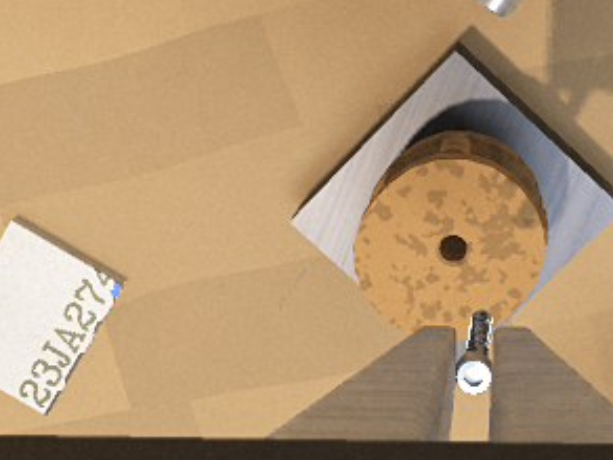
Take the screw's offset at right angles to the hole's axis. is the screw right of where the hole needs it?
yes
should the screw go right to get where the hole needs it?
no
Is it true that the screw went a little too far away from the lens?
Yes
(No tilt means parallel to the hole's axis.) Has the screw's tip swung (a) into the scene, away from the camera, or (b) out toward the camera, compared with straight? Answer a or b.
a
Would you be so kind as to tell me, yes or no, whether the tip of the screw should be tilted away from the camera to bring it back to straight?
No
